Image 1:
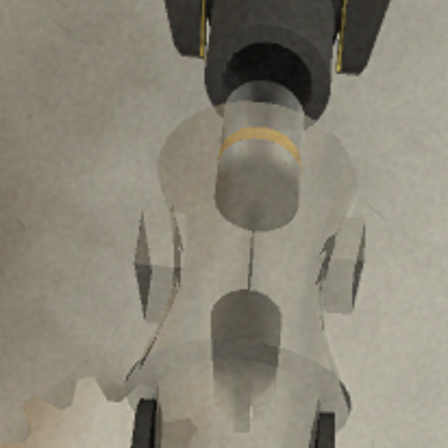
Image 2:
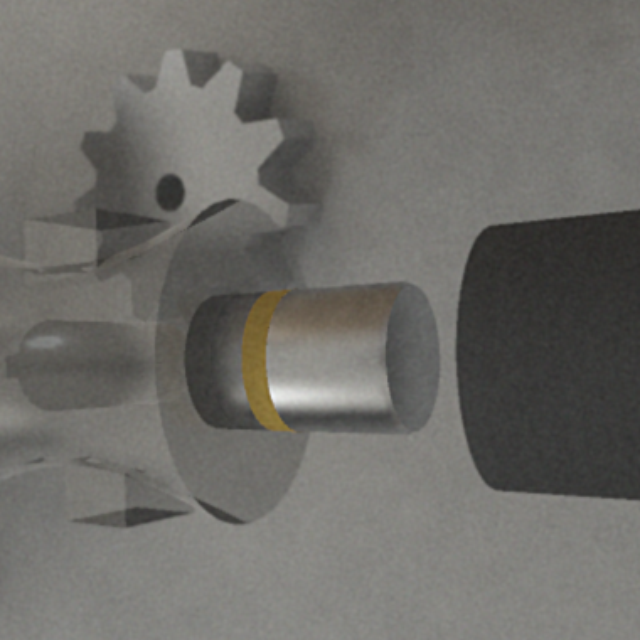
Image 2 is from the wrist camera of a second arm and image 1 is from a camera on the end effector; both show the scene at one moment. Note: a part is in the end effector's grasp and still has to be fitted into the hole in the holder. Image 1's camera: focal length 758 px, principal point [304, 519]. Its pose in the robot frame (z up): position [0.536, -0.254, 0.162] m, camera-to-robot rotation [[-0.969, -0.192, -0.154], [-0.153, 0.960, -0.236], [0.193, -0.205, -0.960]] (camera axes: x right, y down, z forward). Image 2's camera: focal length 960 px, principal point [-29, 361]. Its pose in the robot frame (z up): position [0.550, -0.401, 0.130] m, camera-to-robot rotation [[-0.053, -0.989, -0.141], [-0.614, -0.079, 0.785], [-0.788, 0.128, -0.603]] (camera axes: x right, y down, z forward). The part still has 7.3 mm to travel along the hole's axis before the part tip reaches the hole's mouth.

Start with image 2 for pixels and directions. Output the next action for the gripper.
It's lined up and straight, so slide it straight in.
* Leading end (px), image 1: [264, 114]
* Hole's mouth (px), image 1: [267, 85]
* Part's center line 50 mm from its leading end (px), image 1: [243, 348]
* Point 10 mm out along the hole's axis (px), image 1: [264, 125]
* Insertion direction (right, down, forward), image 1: [0.05, -0.93, 0.36]
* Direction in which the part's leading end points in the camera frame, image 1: [0.05, -0.93, 0.36]
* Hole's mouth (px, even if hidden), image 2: [500, 357]
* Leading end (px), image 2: [414, 357]
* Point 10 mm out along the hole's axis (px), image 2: [385, 360]
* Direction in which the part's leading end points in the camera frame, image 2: [0.71, -0.02, -0.70]
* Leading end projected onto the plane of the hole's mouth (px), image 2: [499, 356]
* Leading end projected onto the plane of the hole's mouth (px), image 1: [266, 85]

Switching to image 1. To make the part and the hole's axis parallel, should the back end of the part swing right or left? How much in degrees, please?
0°
